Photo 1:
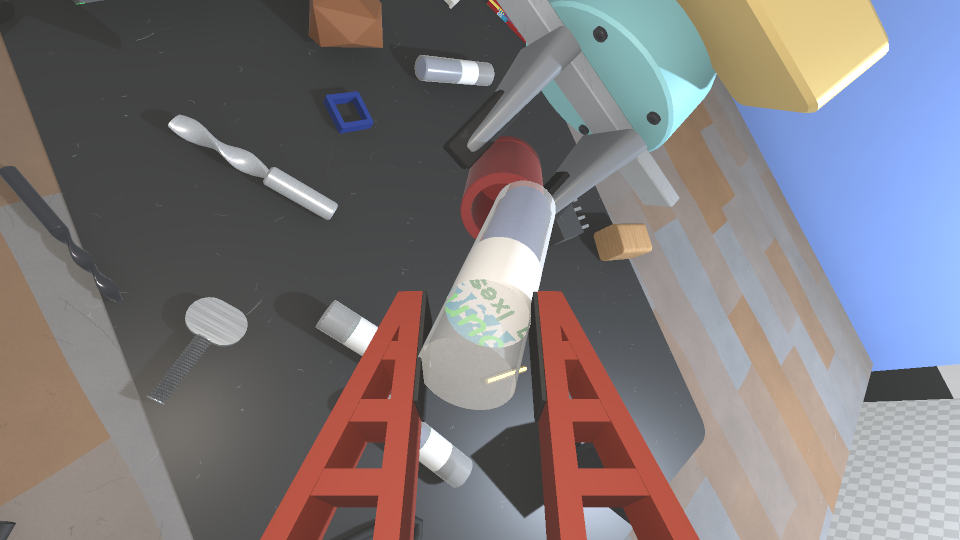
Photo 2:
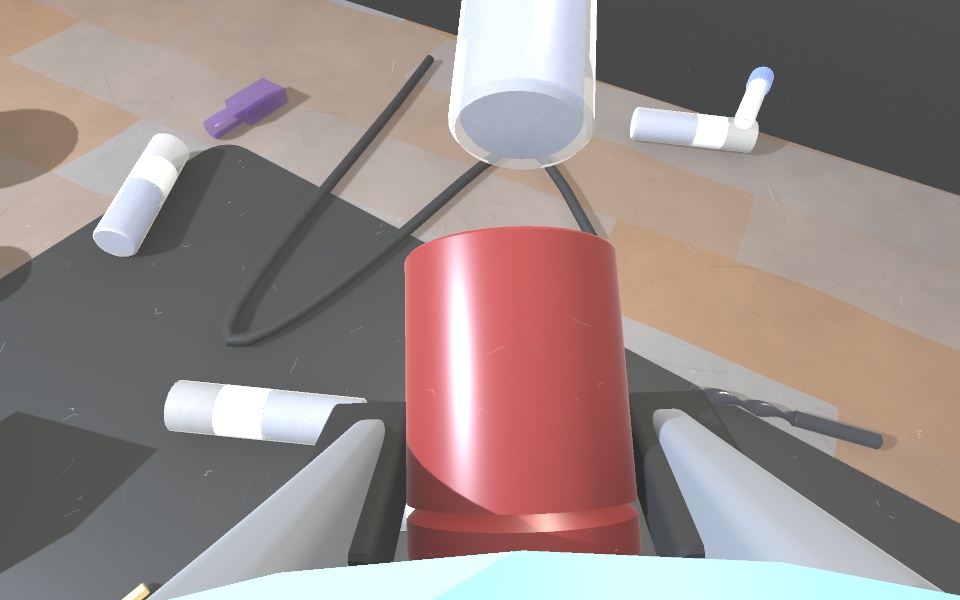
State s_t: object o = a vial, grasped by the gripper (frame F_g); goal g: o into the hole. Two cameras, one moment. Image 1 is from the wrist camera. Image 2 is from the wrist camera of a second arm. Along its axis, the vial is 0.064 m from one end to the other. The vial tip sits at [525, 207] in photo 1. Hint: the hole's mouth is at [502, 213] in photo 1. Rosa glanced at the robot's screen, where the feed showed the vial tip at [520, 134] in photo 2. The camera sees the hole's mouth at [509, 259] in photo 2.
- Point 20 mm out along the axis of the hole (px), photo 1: [500, 246]
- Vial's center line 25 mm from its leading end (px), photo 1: [509, 253]
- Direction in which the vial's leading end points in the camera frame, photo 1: [0.24, -0.56, 0.80]
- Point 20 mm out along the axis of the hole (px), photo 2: [502, 120]
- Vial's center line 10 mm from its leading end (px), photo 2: [524, 65]
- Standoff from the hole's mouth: 12 mm
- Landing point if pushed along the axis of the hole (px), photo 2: [525, 233]
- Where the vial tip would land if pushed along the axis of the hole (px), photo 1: [525, 189]
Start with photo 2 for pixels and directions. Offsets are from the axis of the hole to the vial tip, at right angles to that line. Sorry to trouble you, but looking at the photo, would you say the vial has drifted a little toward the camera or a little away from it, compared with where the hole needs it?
toward
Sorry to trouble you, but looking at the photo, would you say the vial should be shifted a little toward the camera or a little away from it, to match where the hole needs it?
away
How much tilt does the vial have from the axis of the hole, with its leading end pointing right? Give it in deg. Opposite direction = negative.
-6.0
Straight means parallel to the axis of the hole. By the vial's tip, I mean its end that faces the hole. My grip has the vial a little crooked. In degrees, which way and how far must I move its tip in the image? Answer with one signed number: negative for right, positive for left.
-6.0°
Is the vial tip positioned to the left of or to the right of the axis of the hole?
Right
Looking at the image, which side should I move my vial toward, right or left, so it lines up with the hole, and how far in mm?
Left, 2 mm
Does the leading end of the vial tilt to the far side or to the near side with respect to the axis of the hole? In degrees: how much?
7.5 degrees to the near side
